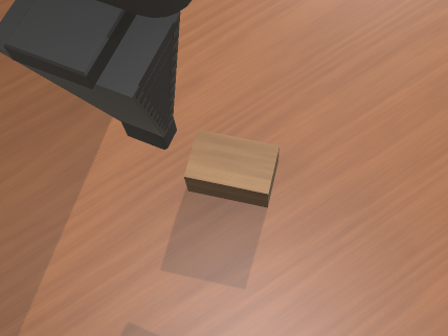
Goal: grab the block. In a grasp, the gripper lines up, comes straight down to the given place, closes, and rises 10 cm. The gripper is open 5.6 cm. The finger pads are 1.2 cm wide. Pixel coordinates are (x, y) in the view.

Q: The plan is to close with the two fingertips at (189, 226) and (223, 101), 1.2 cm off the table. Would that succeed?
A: Yes.
